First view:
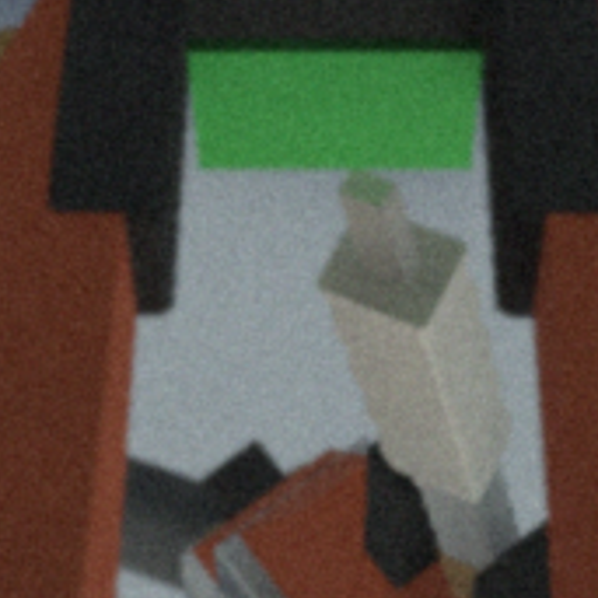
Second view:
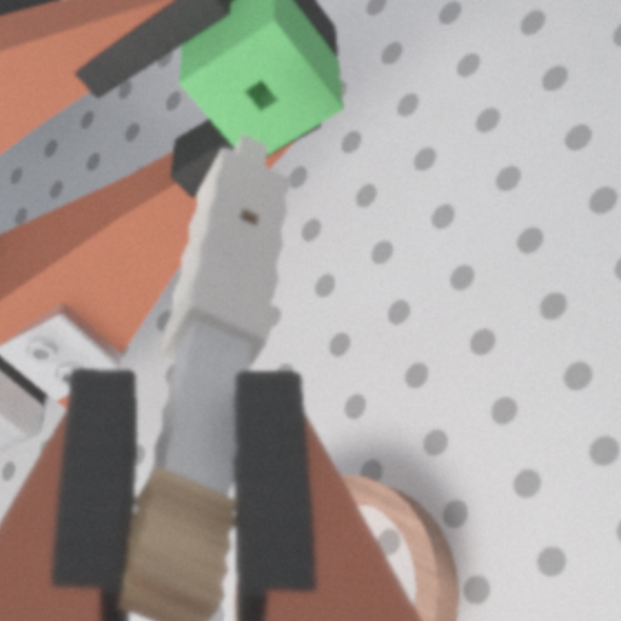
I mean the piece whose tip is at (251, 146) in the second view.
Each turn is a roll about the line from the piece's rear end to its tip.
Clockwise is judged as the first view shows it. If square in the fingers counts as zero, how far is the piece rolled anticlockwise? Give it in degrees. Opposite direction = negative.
25
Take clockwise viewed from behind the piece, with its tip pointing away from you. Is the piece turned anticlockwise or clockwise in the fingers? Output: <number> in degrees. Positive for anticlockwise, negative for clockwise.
-25
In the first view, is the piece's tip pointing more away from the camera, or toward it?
toward
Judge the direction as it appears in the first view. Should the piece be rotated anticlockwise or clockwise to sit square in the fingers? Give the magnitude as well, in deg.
clockwise, 25°
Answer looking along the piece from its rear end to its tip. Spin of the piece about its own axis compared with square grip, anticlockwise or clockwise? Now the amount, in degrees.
clockwise, 25°
